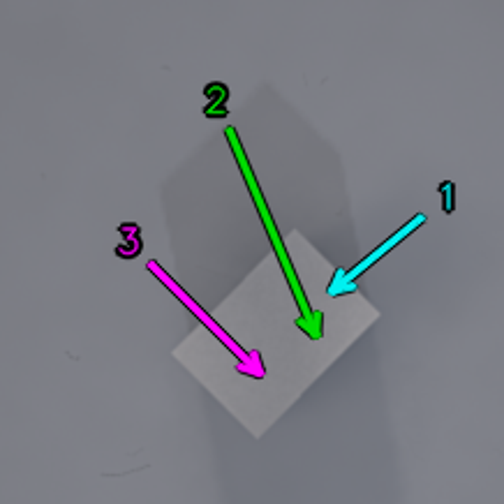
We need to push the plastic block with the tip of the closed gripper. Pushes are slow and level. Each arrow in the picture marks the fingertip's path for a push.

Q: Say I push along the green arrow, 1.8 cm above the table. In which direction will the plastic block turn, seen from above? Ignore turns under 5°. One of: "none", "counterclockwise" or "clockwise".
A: clockwise
